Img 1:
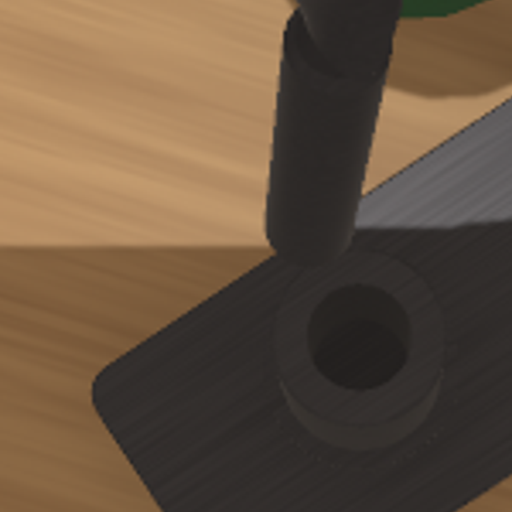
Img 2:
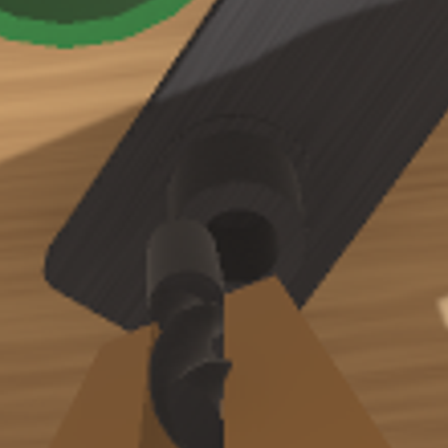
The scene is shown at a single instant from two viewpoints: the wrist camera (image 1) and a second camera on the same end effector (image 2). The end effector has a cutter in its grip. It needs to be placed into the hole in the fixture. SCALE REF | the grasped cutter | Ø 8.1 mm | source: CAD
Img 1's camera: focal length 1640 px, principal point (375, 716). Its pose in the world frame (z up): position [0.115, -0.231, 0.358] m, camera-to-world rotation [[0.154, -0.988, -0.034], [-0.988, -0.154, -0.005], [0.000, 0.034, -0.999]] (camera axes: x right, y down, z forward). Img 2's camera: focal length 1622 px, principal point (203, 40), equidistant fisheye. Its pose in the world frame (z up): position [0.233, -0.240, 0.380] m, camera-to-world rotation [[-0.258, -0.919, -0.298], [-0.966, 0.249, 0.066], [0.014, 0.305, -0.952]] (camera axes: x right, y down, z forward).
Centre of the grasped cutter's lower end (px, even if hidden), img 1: (308, 229)
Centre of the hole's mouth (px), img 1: (359, 337)
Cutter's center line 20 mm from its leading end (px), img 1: (326, 113)
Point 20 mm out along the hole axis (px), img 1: (357, 291)
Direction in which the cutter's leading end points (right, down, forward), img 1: [-0.11, 0.17, 0.98]
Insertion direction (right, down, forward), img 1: [0.00, -0.03, 1.00]
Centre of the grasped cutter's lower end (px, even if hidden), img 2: (181, 250)
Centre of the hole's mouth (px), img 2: (238, 246)
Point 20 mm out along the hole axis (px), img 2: (244, 319)
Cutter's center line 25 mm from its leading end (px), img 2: (186, 299)
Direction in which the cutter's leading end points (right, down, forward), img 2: [-0.03, -0.07, 1.00]
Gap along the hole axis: 11.7 mm
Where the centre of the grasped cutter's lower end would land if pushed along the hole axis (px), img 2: (181, 211)
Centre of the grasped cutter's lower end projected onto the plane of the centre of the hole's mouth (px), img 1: (313, 260)

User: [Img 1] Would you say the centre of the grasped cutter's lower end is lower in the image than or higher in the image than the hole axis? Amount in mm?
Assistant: 7.5 mm higher

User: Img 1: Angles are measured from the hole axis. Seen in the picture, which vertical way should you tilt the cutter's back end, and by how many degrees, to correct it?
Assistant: Down, 11.9°

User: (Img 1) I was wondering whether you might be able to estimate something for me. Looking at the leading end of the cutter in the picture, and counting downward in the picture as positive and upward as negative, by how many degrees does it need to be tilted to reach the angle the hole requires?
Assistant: -11.9°

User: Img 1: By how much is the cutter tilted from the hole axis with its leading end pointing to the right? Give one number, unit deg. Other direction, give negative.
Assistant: -6.5

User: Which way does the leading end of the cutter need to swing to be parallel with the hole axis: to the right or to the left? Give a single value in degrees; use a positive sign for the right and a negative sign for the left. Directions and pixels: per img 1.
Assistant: 6.5

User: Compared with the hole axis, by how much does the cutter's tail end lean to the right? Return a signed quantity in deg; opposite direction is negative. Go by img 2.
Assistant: 1.7

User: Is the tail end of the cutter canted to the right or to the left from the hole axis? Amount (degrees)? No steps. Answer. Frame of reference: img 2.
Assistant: 1.7° right
